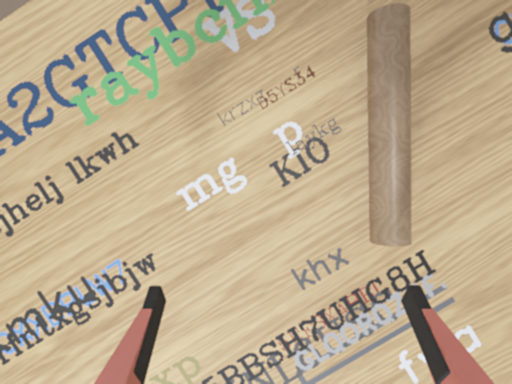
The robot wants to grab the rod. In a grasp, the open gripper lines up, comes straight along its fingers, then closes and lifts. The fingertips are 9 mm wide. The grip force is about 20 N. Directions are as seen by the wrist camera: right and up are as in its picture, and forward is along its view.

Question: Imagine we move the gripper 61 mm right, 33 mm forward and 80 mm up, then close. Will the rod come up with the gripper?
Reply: Yes

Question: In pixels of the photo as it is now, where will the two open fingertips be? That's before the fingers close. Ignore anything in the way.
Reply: (293, 127) and (484, 126)

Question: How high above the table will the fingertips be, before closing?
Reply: 10 mm
